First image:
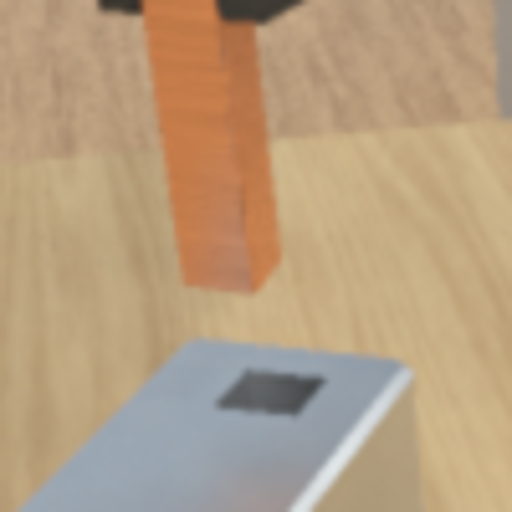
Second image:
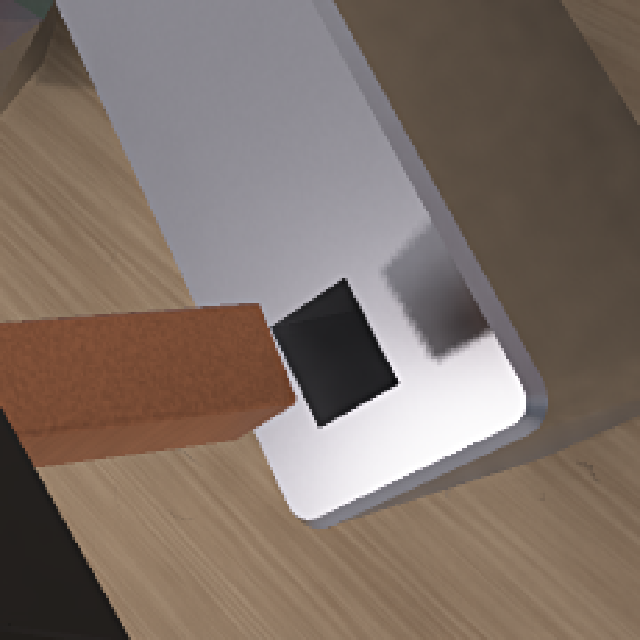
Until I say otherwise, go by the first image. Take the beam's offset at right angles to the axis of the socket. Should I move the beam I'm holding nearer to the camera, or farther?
I should move it nearer.
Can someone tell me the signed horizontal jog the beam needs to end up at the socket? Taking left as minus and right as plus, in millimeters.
+3 mm
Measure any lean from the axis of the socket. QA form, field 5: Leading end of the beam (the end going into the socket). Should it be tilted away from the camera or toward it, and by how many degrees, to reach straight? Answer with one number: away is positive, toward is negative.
-6°
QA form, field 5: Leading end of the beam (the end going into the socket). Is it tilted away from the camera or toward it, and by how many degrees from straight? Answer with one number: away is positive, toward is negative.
6°
